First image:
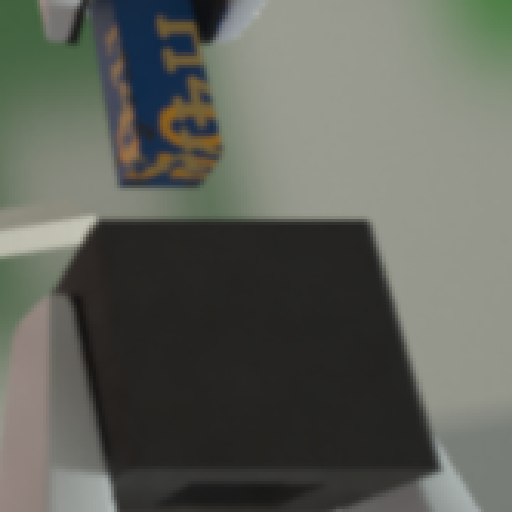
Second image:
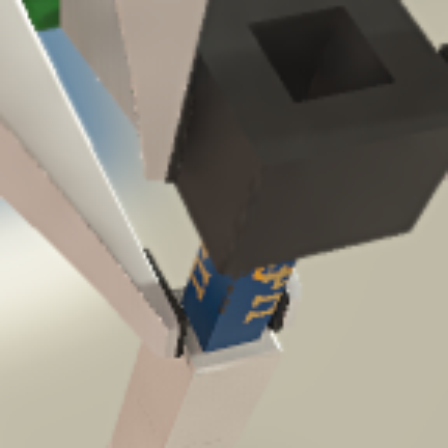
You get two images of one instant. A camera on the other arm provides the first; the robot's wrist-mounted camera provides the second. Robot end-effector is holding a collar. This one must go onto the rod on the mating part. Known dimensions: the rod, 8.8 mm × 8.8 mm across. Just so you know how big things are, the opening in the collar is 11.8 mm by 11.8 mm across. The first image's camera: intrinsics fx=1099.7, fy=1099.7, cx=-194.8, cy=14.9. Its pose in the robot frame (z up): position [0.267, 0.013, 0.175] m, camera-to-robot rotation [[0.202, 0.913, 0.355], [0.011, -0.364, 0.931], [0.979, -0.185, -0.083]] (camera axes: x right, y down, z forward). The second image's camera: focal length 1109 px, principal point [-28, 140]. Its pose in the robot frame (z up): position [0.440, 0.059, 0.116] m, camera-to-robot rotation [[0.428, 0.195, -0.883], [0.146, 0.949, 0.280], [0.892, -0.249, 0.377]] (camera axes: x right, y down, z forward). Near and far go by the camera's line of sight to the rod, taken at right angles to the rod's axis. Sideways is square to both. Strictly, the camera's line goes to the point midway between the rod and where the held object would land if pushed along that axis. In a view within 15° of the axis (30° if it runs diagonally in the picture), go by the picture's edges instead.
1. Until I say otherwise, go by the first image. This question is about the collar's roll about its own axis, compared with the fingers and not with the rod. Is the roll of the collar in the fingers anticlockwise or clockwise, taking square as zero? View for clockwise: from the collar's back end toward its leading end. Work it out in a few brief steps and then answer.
Across its leading end, its midline runs from [65, 265] to [320, 265]
Square in the fingers, that would run from [77, 253] to [302, 277]
So it's rolled about 16° anticlockwise
Final answer: Anticlockwise

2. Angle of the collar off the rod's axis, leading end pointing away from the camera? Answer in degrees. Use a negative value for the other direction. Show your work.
If it were straight, the collar would be seen about 71° from end-on
It's seen about 72° from end-on
Its back end leans 72 - 71 = 1° further from the camera, so its leading end points nearer to the camera
Final answer: -1

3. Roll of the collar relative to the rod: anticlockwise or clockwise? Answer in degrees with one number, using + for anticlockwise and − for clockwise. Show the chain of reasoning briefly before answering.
Across its leading end, its midline runs from [65, 265] to [320, 265]
Matched to the rod, that would run from [65, 265] to [320, 265]
So it's rolled about 0°
Final answer: 0

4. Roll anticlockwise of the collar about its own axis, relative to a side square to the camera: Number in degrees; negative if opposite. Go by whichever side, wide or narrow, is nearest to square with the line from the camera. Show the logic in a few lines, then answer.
Across its leading end, its midline runs from [65, 265] to [320, 265]
Square to the camera, that would run from [64, 280] to [330, 250]
So it's rolled about 20° clockwise
Final answer: -20

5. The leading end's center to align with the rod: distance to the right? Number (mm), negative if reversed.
-0.5

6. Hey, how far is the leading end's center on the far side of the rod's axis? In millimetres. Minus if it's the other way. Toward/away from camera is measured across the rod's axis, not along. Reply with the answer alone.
-1.3
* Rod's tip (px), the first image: [169, 171]
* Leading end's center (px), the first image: [192, 265]
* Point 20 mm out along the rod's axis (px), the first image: [206, 362]
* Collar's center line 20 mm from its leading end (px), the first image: [234, 480]
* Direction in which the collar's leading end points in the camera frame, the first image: [0.00, -0.85, 0.53]
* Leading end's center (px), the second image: [272, 170]
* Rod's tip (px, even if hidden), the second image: [256, 229]
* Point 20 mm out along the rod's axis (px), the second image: [296, 132]
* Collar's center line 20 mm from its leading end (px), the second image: [316, 60]
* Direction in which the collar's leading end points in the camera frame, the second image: [-0.03, 0.62, 0.78]
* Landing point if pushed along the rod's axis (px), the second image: [252, 221]
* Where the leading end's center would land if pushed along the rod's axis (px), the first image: [173, 166]
